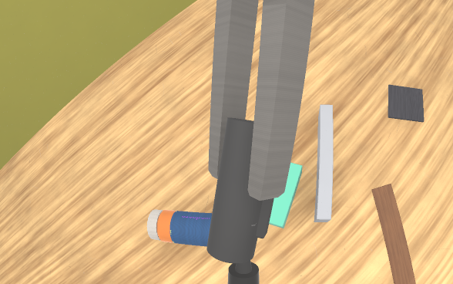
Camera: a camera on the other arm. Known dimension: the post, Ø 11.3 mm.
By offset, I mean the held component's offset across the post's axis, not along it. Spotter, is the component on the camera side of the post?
Yes
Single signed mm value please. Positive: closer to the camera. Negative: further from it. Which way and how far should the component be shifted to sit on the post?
-2.3
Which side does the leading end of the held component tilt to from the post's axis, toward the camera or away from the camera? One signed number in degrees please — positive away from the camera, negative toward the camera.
-5
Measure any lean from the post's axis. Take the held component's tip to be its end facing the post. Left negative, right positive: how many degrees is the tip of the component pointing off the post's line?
-9°
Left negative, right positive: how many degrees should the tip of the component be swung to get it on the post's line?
9°
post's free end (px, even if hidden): [243, 251]
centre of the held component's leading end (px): [230, 251]
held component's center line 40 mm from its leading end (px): [251, 129]
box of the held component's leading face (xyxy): [206, 241, 253, 264]
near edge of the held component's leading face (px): [230, 263]
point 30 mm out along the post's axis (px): [243, 166]
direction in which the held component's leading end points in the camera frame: [-0.16, 0.98, -0.08]
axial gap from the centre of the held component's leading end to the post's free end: 1.5 mm
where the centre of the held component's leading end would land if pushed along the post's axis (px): [230, 255]
